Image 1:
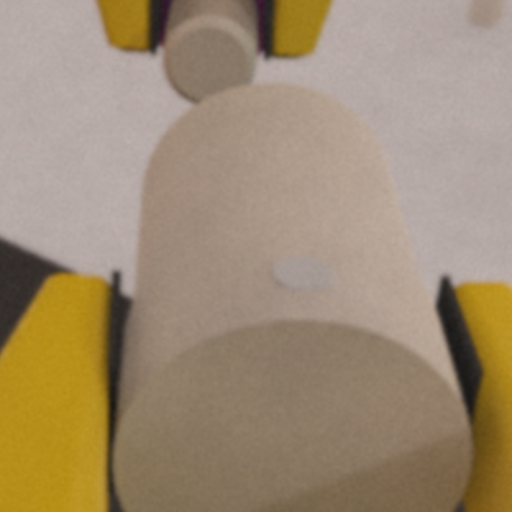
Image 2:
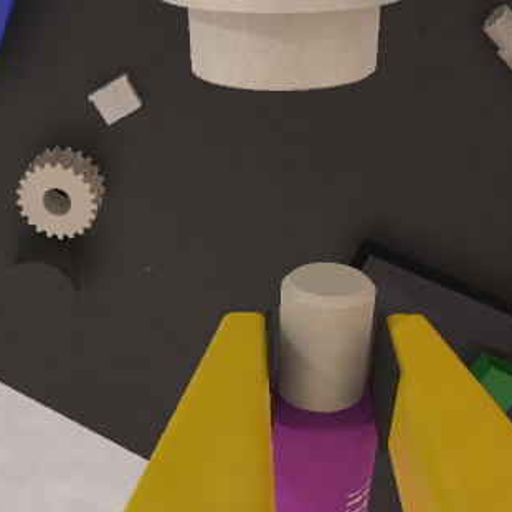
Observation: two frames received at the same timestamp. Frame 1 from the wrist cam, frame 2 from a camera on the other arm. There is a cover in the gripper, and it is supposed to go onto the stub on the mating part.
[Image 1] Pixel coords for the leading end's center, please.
[262, 168]
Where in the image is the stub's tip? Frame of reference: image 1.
[209, 65]
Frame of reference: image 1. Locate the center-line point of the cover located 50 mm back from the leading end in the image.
[283, 390]
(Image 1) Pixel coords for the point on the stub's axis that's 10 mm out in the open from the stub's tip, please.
[207, 91]
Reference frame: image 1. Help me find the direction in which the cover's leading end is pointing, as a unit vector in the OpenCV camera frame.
[0.01, -0.60, 0.80]
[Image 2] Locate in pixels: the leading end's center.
[283, 67]
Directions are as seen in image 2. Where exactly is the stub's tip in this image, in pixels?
[329, 278]
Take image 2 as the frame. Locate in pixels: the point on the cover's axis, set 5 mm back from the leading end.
[283, 27]
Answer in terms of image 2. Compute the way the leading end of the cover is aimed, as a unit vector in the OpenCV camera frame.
[0.01, 0.81, 0.58]
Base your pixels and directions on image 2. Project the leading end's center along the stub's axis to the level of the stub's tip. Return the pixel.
[275, 273]
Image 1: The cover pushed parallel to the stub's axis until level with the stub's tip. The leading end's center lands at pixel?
[262, 78]
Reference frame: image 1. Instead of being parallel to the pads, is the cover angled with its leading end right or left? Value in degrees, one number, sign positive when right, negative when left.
2
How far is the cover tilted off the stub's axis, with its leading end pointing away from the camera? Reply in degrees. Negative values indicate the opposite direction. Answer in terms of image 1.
1
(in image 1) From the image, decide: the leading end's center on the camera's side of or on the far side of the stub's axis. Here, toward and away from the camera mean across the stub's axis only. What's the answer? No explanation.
Far side
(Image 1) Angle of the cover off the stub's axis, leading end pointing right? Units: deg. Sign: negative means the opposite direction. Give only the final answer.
-2
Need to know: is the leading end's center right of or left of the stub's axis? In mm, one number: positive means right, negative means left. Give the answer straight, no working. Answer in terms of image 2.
-8.5
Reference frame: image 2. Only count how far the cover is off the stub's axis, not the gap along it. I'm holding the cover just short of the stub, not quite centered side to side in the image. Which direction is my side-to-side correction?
Rightward.
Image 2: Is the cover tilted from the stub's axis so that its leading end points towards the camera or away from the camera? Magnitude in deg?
Away, 1°
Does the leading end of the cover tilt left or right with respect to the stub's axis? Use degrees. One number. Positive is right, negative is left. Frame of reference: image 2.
2
